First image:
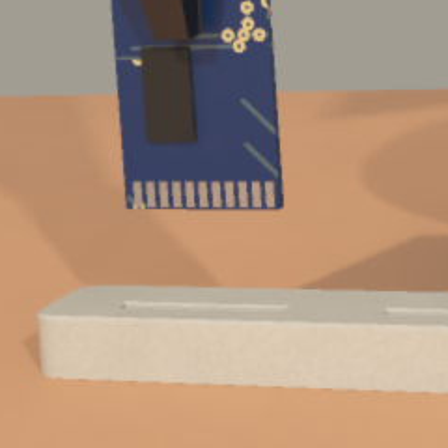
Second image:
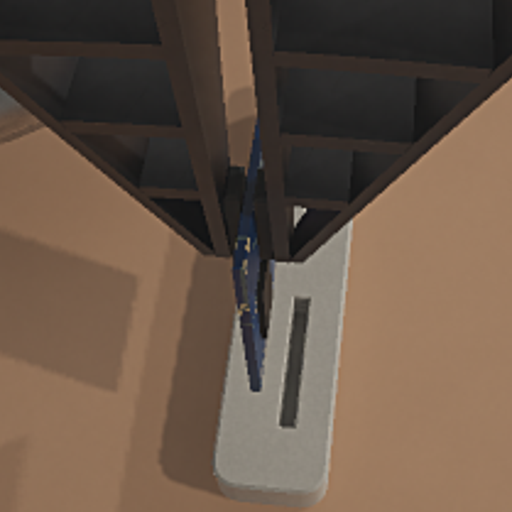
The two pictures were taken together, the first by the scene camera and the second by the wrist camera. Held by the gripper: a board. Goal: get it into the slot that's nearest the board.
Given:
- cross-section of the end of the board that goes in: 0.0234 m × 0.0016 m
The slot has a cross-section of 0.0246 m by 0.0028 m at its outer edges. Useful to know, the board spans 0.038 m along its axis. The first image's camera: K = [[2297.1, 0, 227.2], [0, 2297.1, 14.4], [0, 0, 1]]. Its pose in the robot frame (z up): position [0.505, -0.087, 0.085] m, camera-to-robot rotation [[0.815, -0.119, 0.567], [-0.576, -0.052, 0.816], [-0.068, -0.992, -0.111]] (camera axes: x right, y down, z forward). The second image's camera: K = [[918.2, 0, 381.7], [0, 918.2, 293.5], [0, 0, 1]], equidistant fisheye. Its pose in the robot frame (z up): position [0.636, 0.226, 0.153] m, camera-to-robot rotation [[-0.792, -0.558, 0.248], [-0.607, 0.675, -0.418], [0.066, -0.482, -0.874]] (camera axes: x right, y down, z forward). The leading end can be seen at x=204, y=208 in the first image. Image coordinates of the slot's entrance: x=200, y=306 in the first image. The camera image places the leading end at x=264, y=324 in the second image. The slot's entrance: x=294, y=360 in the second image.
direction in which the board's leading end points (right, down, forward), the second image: [-0.07, 0.48, 0.87]
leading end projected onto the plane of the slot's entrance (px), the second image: x=267, y=359
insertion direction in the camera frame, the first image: [0.07, 0.99, 0.11]
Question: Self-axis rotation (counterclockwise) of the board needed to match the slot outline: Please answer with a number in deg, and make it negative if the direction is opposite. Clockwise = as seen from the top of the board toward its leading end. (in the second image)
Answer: -1
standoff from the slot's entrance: 13.0 mm
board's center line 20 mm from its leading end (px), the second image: x=257, y=260
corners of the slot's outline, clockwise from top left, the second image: x=294, y=296, x=309, y=298, x=294, y=427, x=278, y=425
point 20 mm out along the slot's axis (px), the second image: x=291, y=305
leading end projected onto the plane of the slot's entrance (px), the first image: x=210, y=298
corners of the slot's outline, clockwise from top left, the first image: x=116, y=306, x=124, y=302, x=286, y=306, x=279, y=311
